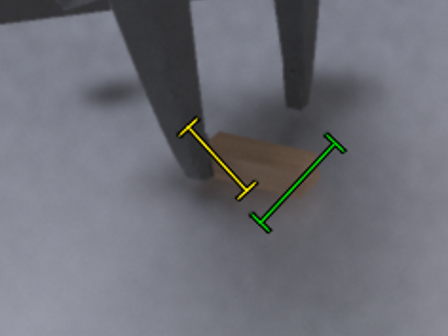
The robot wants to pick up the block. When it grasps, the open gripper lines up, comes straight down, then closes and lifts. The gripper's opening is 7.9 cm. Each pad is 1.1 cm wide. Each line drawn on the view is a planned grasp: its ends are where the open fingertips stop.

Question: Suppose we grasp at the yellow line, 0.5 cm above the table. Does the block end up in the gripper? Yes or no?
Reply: No
